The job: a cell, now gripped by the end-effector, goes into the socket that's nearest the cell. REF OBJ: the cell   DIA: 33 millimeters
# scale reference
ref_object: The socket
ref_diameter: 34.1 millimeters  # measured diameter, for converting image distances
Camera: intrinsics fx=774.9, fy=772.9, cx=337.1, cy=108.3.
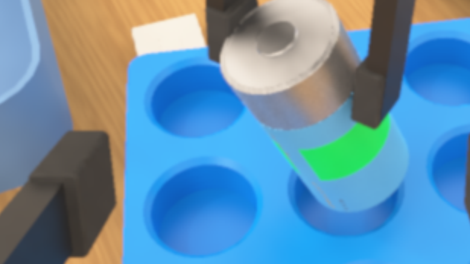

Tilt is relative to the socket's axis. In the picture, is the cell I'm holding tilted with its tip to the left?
No
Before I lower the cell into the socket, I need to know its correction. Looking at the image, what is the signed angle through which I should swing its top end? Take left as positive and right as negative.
-21°
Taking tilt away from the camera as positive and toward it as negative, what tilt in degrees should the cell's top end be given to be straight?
+2°
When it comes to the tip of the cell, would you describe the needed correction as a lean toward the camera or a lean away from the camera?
Toward
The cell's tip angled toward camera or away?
away
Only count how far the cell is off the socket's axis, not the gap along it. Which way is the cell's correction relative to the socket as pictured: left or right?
Left
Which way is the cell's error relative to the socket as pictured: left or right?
Right
